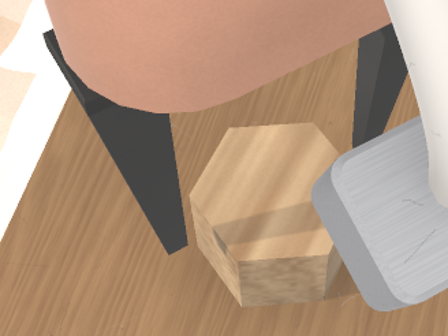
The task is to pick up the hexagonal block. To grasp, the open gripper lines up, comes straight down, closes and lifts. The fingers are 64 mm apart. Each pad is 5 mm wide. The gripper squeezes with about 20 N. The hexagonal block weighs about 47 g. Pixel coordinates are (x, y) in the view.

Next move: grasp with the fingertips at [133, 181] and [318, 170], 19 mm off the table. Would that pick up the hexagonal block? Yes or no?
No
